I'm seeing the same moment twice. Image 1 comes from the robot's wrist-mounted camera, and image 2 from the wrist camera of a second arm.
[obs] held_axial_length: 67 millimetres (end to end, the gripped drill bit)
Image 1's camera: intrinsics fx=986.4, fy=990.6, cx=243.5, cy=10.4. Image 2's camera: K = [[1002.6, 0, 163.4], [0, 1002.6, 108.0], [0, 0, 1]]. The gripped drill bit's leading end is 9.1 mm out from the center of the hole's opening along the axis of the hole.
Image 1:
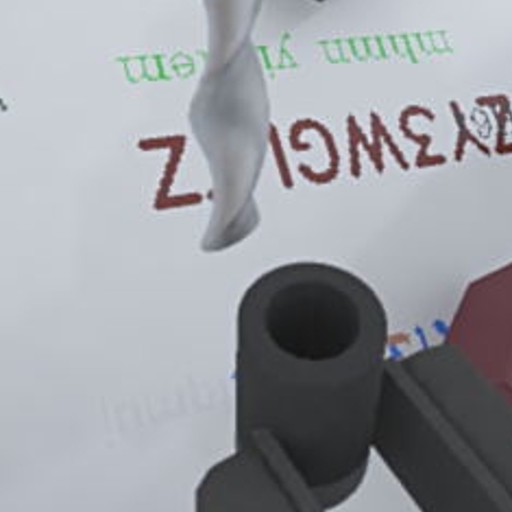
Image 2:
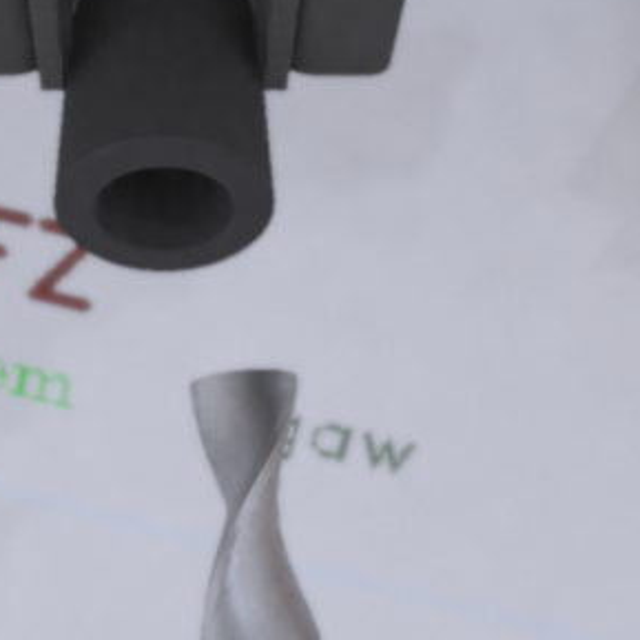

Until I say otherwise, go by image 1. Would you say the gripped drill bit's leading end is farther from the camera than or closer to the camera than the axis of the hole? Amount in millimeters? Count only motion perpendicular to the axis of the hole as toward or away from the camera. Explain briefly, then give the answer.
Image 1: leading end at (230, 231), hole at (312, 318)
Image 2: leading end at (243, 381), hole at (164, 213)
Let g be the gap along the axis, d the offset away from image 1's camera, and s the offset to the right in image 1
s ≈ -8.8 mm
In image 1 it looks 7.5 mm out along the axis: 0.62 g + 0.78 d + 0.05 s = 7.5
In image 2 it looks 5.6 mm across the axis (right is positive): -0.57 d - 0.82 s = 5.6
Solving: g = 9.2 mm, d = 2.8 mm
=> Farther, 2.8 mm

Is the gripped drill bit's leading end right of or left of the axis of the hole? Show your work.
Leading end at (230, 231), hole at (312, 318)
Gap along the axis ≈ 9.1 mm
Pushed straight in, it lands at (230, 290)
Its miss has a component of 83.1 px left
Scale that way ≈ 9.47 px/mm
Offset = 83.1 / 9.47 = 8.8 mm
=> Left
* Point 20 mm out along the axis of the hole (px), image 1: (323, 178)
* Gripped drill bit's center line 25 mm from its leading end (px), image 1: (227, 31)
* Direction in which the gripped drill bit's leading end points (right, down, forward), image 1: [0.00, 0.82, 0.57]
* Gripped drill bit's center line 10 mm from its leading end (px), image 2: (253, 525)
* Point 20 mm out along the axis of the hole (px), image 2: (164, 492)
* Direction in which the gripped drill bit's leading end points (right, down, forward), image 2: [-0.01, -0.74, 0.67]
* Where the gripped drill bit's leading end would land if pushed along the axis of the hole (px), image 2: (236, 271)

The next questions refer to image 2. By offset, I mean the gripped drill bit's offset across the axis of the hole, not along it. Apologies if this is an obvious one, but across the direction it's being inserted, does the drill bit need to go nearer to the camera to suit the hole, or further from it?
nearer

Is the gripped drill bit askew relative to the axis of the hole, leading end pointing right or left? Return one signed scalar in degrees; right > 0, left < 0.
-1
